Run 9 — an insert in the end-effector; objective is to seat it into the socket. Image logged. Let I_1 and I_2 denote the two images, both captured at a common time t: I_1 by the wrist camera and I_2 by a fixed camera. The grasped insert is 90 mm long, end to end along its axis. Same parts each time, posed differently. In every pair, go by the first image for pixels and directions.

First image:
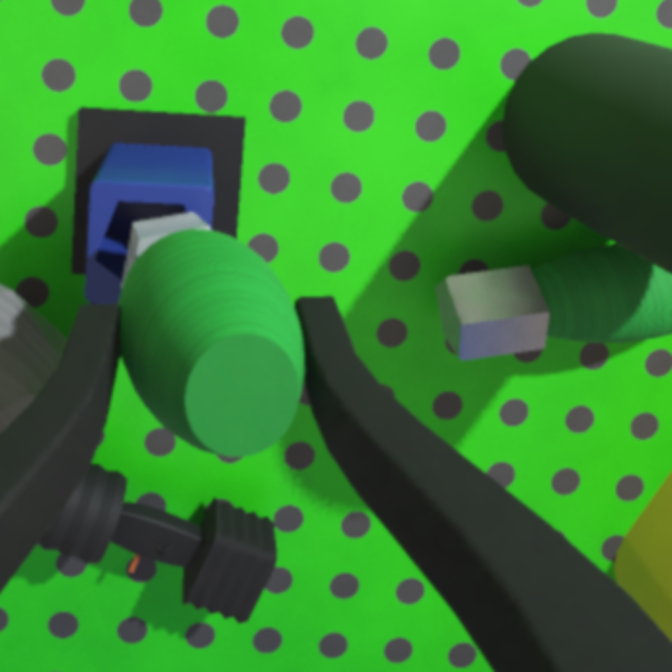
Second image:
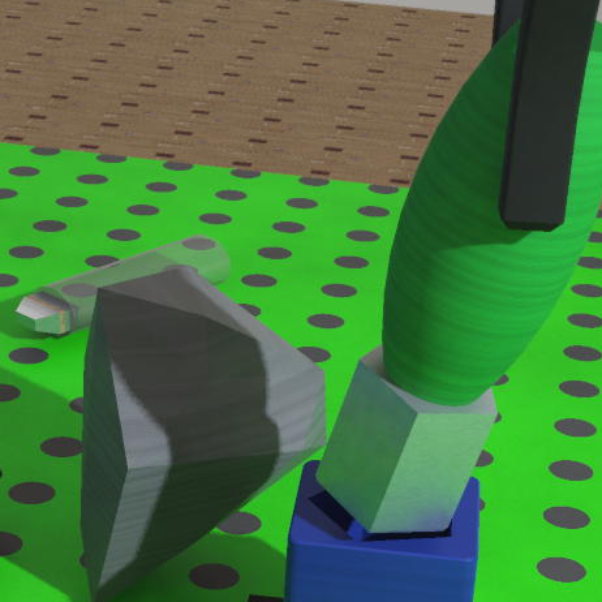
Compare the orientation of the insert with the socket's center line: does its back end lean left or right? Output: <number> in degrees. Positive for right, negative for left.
7
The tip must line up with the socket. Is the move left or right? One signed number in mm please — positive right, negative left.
-5.4
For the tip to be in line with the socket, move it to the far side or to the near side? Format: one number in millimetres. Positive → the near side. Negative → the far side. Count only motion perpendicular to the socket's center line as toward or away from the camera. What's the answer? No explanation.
0.3
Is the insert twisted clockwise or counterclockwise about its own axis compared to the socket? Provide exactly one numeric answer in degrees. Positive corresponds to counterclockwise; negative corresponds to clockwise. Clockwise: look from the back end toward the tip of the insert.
11
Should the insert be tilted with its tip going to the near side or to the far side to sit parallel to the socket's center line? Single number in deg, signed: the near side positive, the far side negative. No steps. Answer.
15
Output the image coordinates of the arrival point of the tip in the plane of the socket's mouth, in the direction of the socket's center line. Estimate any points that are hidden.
(169, 249)
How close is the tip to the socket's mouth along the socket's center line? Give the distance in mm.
5.3 mm

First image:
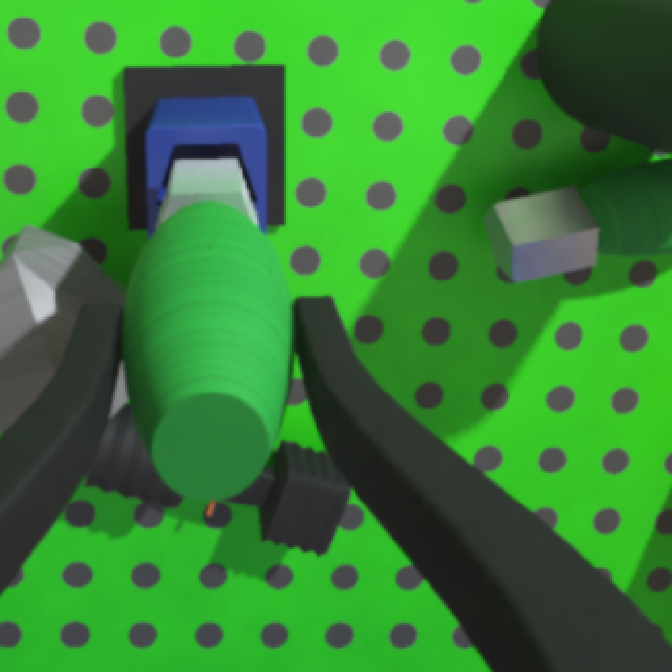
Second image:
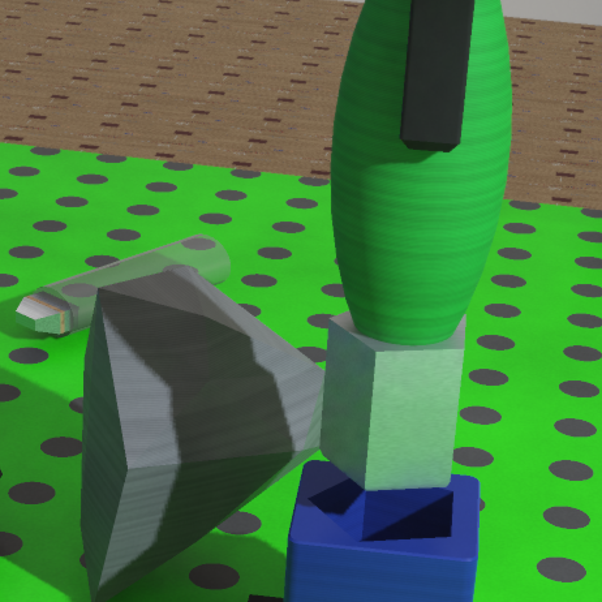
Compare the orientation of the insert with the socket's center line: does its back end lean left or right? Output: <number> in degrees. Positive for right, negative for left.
0
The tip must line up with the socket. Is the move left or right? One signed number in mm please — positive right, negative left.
0.0
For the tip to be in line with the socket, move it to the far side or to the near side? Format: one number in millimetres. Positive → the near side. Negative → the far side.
0.0
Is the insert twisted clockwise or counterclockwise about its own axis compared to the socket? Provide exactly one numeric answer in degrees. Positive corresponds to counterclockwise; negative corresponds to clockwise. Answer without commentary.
0
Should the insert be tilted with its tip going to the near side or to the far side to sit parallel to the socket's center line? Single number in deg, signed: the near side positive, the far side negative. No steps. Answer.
0
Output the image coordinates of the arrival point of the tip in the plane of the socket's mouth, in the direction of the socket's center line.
(206, 186)
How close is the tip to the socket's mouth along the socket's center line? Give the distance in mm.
8.9 mm

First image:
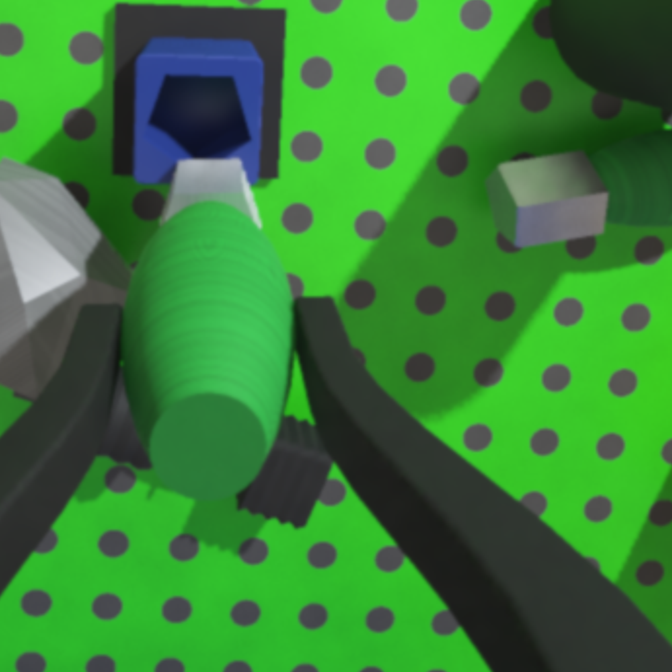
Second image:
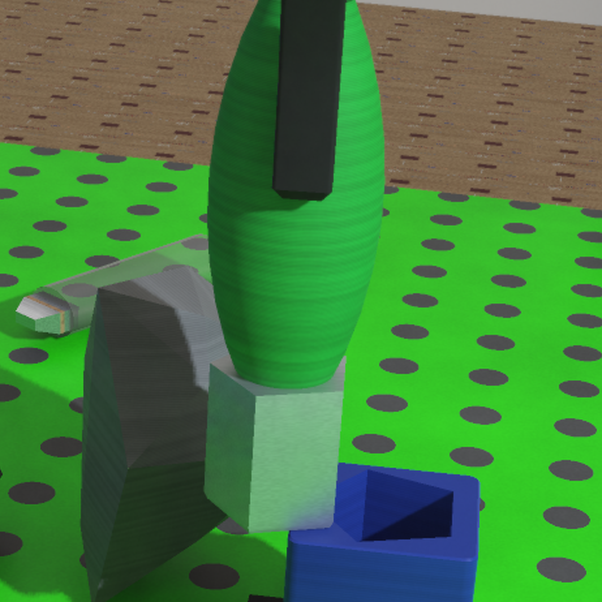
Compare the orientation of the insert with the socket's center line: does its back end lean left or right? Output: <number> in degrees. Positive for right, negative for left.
-1
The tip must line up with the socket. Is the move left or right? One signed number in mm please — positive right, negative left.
-2.9
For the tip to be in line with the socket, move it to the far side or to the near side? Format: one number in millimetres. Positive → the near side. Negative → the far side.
19.6
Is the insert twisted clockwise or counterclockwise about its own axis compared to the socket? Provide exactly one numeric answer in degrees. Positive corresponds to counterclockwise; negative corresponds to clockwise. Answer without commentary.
3
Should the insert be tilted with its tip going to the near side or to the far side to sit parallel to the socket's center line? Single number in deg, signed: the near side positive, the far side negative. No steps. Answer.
0
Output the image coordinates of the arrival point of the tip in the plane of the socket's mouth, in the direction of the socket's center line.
(209, 197)
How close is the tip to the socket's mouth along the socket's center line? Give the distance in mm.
0.3 mm
